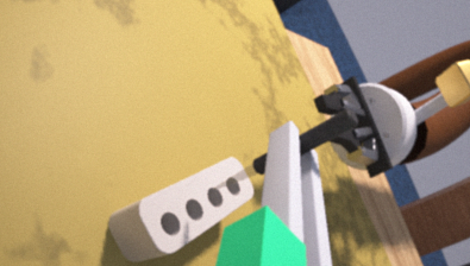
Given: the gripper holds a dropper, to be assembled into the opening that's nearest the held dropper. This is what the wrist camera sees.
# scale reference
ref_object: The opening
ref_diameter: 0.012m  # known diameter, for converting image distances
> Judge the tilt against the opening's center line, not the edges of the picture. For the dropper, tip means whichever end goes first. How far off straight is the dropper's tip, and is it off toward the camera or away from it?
4°, toward the camera
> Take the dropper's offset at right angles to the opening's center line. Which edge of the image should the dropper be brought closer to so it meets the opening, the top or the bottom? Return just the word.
bottom
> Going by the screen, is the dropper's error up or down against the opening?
The error is up on the screen.
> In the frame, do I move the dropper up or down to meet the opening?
down
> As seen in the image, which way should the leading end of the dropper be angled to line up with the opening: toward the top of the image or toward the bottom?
top
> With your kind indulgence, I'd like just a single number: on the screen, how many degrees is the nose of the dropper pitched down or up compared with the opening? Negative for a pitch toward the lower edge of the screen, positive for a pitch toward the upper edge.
-2°
